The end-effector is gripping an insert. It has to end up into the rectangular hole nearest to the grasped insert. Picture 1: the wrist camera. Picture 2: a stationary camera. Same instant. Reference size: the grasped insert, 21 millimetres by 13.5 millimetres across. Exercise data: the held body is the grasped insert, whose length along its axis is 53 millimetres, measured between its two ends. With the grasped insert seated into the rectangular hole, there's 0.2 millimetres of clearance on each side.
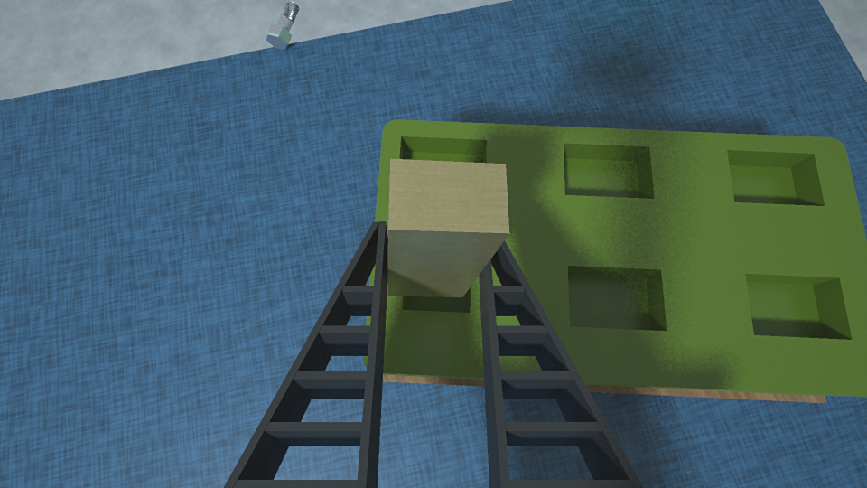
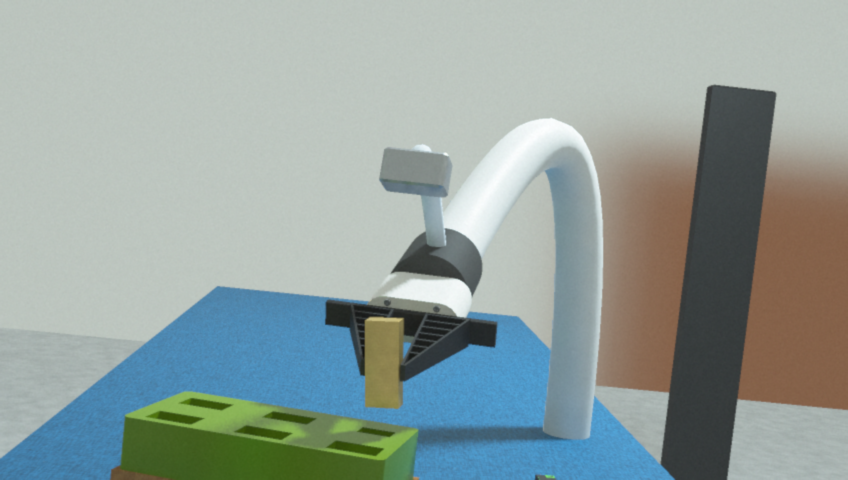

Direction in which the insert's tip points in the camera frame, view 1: [-0.09, 0.32, 0.94]
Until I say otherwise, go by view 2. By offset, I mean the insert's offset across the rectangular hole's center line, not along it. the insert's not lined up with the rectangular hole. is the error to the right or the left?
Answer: to the right
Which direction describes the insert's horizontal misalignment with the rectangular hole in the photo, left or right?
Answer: Right
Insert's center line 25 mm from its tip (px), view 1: (433, 245)
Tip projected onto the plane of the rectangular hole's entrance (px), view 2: (381, 433)
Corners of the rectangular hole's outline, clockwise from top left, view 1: (404, 266), (471, 269), (470, 312), (401, 309)
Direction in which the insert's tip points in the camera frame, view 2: [-0.01, 1.00, 0.08]
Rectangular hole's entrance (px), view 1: (436, 289)
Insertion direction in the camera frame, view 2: [-0.11, 0.99, 0.06]
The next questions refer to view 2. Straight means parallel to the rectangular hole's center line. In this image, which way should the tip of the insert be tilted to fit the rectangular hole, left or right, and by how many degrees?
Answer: Left, 6 degrees
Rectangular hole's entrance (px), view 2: (376, 432)
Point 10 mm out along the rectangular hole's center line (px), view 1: (437, 282)
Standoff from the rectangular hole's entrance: 17.4 mm
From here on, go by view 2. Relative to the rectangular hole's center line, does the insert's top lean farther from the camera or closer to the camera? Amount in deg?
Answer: 1° closer
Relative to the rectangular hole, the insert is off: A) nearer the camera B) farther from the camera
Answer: A
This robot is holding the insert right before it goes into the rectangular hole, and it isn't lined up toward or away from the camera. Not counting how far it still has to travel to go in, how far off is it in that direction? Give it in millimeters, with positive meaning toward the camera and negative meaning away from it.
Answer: +1.9 mm
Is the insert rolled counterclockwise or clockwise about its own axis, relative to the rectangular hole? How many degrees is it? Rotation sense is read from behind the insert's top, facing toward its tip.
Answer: 3° counterclockwise
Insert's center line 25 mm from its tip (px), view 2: (384, 365)
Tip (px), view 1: (425, 273)
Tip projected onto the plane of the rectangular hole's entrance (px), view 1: (426, 285)
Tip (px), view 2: (384, 405)
